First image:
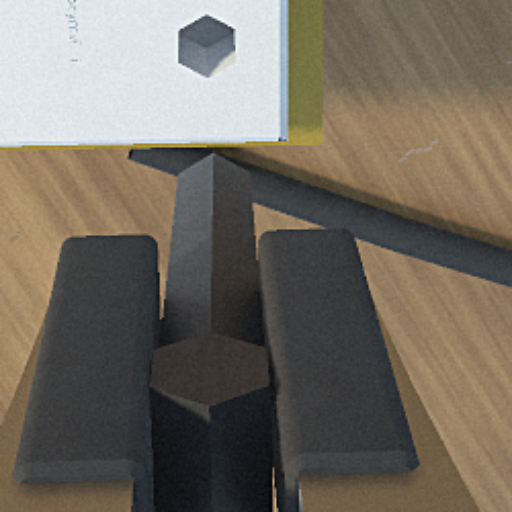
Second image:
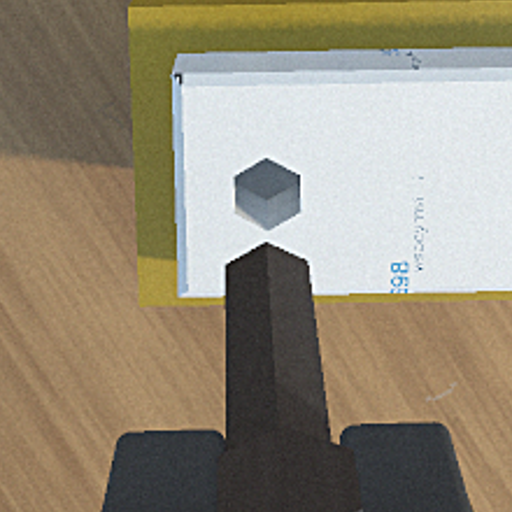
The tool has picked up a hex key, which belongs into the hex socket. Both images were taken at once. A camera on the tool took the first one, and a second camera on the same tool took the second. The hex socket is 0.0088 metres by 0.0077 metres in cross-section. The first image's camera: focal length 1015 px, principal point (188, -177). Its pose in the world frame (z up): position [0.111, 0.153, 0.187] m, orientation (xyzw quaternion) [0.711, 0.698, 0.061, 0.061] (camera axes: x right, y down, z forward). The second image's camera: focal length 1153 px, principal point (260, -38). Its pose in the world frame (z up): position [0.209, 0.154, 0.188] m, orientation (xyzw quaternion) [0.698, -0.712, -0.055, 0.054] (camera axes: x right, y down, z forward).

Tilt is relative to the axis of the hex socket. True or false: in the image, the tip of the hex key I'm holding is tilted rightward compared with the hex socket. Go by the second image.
False
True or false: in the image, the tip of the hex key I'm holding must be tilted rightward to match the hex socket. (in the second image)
True
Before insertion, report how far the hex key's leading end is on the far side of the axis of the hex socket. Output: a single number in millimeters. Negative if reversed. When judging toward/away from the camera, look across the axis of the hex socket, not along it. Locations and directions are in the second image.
-3.2
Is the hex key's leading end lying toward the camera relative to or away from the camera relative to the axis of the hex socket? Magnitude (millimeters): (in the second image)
3.2 mm toward
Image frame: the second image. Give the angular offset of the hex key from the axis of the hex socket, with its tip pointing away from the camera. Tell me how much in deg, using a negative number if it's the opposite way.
-9
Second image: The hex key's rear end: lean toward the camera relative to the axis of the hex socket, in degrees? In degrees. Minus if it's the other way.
-9
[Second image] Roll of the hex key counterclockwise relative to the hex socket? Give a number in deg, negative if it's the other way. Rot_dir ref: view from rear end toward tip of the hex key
1
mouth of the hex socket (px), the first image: (207, 46)
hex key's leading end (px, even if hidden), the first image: (214, 192)
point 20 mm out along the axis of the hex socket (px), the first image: (210, 116)
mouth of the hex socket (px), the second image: (267, 194)
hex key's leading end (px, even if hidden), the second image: (267, 280)
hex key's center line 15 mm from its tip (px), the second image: (274, 392)
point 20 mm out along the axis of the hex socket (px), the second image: (268, 267)
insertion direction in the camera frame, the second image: [0.00, -0.15, 0.99]
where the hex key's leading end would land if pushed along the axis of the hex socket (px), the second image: (265, 167)
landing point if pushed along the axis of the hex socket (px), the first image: (208, 69)
